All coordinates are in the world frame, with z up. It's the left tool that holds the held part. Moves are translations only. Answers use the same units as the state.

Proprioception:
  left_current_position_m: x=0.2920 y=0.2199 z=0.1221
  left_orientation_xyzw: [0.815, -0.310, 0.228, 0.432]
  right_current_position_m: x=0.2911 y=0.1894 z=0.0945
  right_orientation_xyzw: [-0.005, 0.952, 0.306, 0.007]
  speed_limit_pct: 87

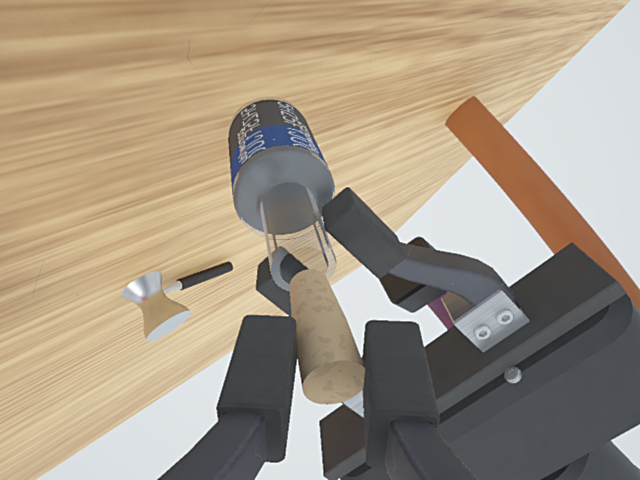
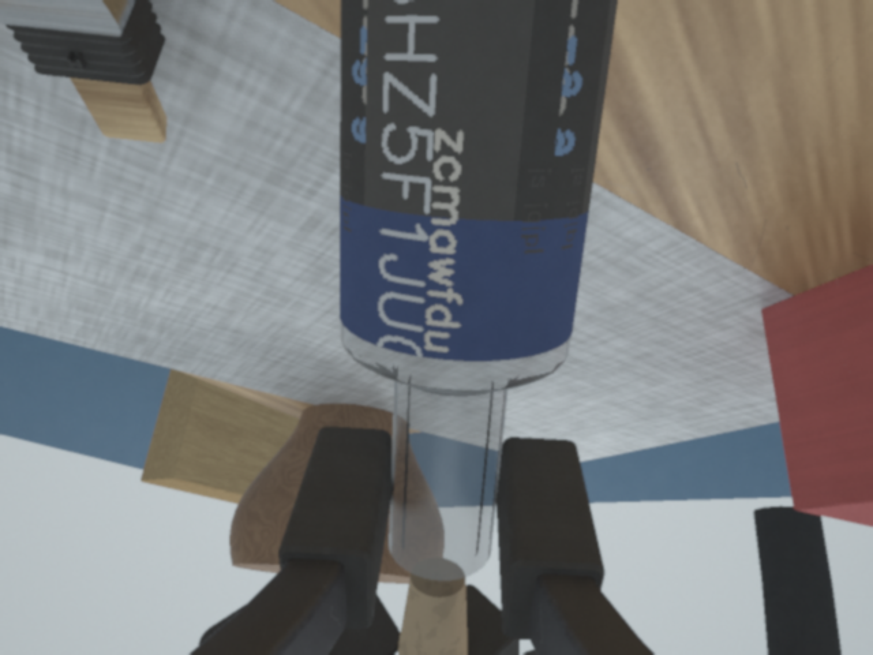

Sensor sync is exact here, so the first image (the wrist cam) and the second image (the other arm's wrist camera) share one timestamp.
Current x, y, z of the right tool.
x=0.2911 y=0.1894 z=0.0945
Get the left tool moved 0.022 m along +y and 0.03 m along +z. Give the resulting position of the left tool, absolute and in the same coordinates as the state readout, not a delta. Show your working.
Now at x=0.2920 y=0.2199 z=0.1221
Move by x=0.0000 y=0.0220 z=0.0300
x: 0.2920 + 0.0000 = 0.2920
y: 0.2199 + 0.0220 = 0.2419
z: 0.1221 + 0.0300 = 0.1521
Final answer: x=0.2920 y=0.2419 z=0.1521
